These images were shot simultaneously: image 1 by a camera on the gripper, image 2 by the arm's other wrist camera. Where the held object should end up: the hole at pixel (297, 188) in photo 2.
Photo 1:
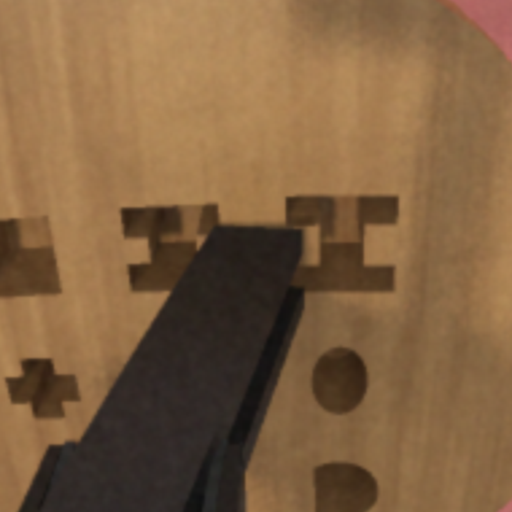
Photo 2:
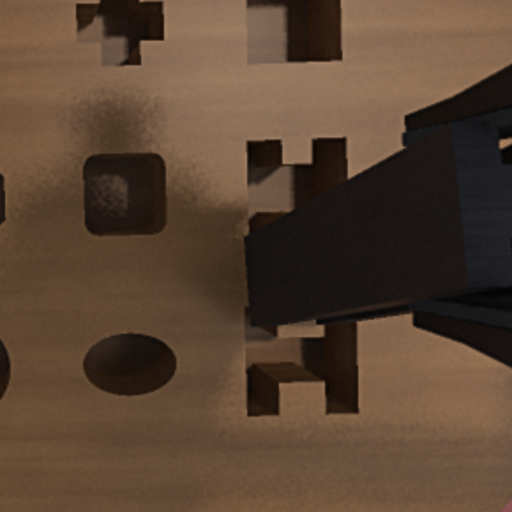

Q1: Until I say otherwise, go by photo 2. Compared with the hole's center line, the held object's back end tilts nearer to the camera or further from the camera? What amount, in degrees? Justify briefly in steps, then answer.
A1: Tip at (292, 280)
50 mm back along its center line: (384, 250)
If it were straight, that would be at (375, 307)
The difference has a component of 1.8 px further from the camera
At about 6.27 px/mm, that's 1.8 / 6.27 = 0.3 mm
Its back end leans asin(0.3 / 50) = 0° that way
=> 0°
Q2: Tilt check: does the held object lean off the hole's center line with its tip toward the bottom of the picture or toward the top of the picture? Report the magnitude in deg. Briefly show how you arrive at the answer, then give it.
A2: Tip at (292, 280)
50 mm back along its center line: (384, 250)
If it were straight, that would be at (375, 307)
The difference has a component of 56.8 px toward the top of the picture
At about 6.21 px/mm, that's 56.8 / 6.21 = 9.1 mm
Its back end leans asin(9.1 / 50) = 10° that way, so its tip points toward the bottom of the picture
=> down, 10°
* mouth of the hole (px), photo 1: (173, 249)
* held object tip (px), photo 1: (260, 266)
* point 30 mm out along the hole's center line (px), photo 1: (154, 321)
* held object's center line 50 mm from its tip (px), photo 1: (197, 396)
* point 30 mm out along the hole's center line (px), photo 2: (342, 187)
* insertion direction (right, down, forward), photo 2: [0.03, -0.03, 1.00]
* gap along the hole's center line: 4.3 mm
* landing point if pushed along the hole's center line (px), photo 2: (286, 278)
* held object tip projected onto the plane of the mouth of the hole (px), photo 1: (260, 257)
